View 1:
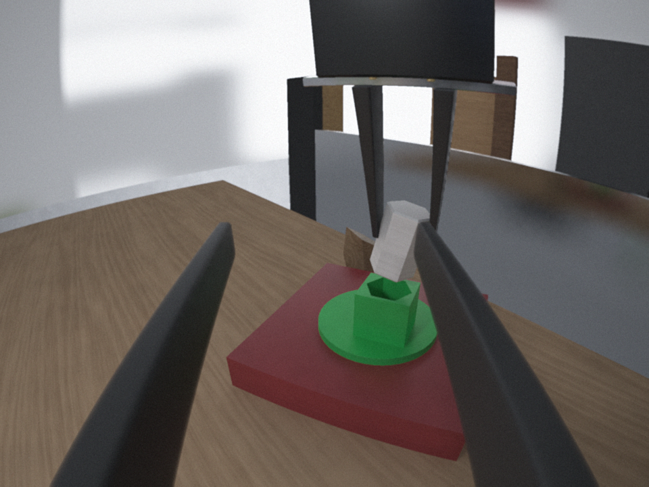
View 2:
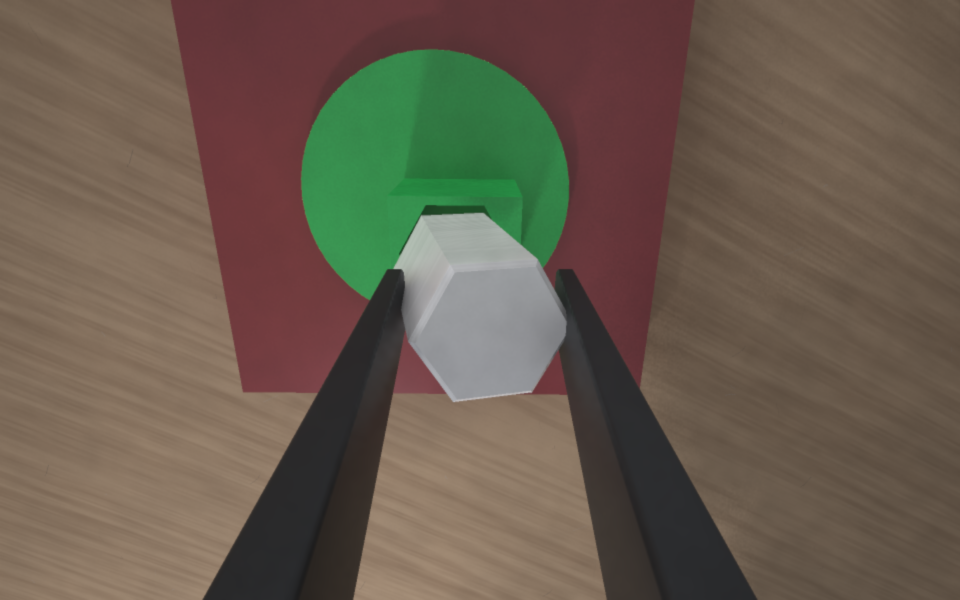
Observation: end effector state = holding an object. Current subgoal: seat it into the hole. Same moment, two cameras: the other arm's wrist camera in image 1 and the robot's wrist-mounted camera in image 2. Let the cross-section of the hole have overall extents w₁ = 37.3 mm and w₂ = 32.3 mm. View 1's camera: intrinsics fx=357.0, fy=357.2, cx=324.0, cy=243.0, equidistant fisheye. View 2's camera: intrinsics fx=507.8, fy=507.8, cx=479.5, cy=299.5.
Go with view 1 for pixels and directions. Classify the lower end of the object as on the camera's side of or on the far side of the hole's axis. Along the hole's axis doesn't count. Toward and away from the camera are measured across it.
far side

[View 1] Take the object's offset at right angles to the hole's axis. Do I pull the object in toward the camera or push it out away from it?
Pull it in toward the camera, 1.2 mm.

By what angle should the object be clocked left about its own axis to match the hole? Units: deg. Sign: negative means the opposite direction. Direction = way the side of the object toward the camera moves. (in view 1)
1

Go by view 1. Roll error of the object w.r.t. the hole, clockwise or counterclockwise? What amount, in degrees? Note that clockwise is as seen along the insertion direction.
1 degree counterclockwise

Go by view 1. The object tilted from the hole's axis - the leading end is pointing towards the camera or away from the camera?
away

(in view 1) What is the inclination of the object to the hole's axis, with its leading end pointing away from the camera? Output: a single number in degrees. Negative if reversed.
3

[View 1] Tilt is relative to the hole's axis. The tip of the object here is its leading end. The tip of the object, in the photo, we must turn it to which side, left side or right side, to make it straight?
right
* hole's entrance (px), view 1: (388, 288)
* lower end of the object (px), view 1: (390, 269)
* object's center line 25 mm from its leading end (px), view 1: (400, 241)
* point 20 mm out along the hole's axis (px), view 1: (390, 265)
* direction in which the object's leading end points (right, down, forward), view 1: [-0.20, 0.86, 0.47]
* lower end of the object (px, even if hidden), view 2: (452, 265)
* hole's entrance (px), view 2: (455, 254)
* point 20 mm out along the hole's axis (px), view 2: (452, 273)
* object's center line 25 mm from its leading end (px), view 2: (469, 293)
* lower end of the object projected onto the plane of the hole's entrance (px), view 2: (455, 250)
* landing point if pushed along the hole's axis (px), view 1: (389, 287)
